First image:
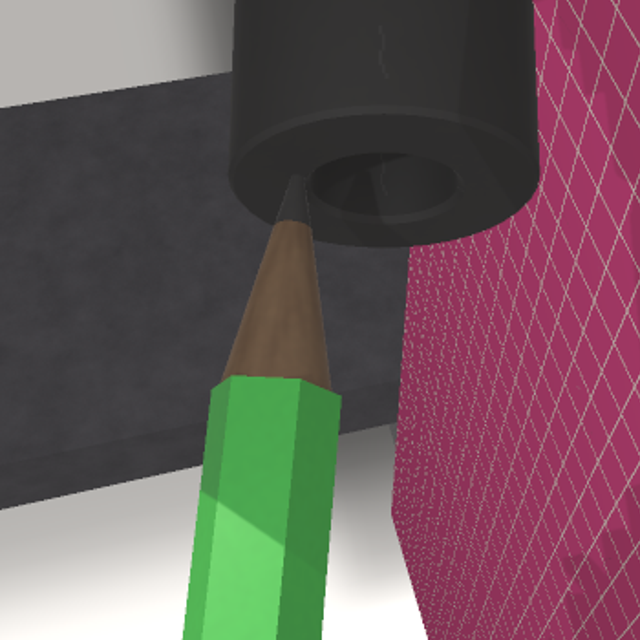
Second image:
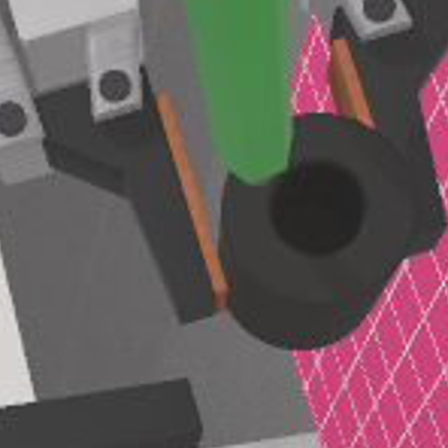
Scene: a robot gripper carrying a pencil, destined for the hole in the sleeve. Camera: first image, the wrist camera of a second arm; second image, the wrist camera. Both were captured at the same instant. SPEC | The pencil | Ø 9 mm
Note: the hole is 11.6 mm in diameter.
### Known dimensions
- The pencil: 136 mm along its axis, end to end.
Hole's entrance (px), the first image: (384, 191)
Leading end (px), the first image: (297, 177)
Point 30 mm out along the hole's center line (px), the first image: (384, 584)
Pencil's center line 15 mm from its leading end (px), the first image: (278, 375)
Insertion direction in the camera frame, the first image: [0.00, -0.98, 0.22]
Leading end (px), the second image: (259, 184)
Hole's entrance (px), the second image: (319, 207)
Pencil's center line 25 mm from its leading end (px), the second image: (251, 120)
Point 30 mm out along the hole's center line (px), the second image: (342, 134)
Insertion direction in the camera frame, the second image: [0.04, 0.11, 0.99]
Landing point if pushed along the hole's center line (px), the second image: (259, 186)
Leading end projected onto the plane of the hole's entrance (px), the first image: (298, 163)
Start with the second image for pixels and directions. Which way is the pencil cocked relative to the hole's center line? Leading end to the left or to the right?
Right
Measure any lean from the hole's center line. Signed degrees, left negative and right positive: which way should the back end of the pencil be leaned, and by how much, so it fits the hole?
+4°
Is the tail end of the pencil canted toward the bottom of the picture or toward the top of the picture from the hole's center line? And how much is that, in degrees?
0°
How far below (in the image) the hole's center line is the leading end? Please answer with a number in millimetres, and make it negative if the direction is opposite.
-2.6
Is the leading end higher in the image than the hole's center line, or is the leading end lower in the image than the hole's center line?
Higher
